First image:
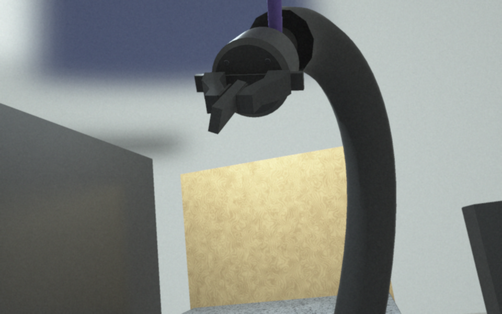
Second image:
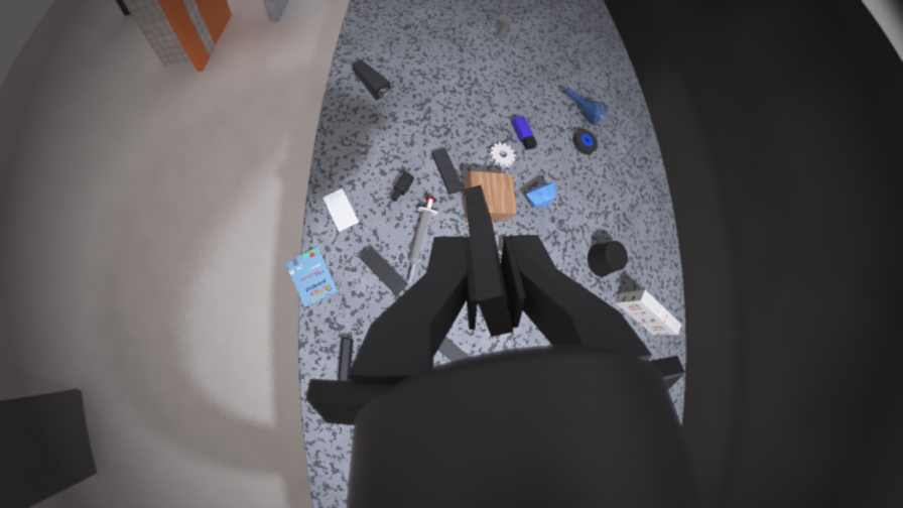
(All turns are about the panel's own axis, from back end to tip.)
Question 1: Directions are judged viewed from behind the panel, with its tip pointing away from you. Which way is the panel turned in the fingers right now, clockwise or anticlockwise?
Anticlockwise
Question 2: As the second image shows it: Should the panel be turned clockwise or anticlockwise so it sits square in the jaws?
Clockwise
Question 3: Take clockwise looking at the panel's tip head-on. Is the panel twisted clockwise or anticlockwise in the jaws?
Clockwise
